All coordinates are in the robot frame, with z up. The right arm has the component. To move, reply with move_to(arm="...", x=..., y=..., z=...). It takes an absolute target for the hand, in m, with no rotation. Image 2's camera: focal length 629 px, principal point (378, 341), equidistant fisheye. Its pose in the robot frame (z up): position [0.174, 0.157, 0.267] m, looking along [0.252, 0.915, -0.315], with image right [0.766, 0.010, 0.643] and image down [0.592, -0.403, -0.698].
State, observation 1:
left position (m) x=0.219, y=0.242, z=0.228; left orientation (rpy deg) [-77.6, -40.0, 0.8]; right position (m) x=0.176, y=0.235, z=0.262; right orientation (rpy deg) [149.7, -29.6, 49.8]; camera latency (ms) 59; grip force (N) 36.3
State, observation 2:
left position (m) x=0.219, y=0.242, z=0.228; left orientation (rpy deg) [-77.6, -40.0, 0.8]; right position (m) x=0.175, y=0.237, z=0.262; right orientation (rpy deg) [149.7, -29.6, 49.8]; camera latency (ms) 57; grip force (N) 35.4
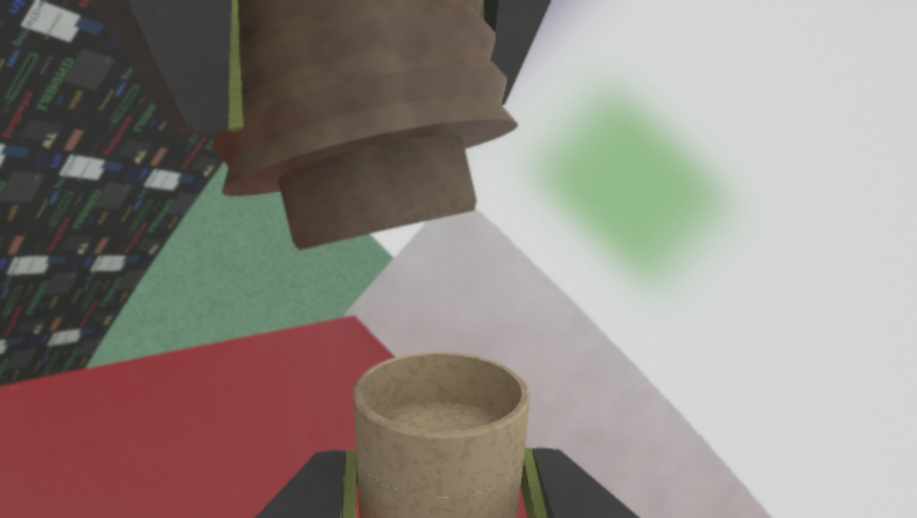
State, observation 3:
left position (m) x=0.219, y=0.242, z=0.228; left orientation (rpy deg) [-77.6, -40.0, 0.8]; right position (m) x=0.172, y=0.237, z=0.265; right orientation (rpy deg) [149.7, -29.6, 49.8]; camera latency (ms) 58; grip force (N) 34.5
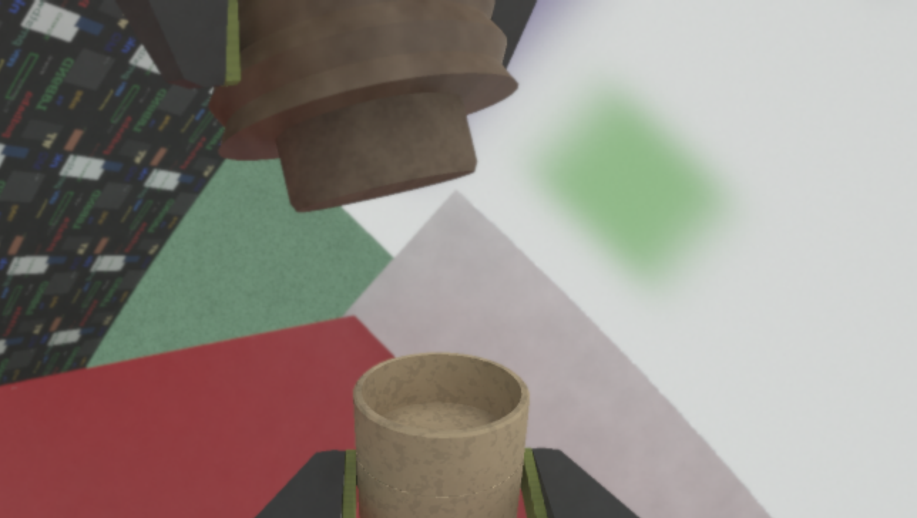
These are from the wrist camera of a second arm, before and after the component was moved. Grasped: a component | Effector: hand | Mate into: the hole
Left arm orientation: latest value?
[-77.6, -40.0, 0.8]

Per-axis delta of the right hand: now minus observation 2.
x=-0.003, y=0.000, z=0.003

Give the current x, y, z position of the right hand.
x=0.172, y=0.237, z=0.265

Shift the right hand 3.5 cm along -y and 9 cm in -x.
move_to(arm="right", x=0.082, y=0.202, z=0.265)
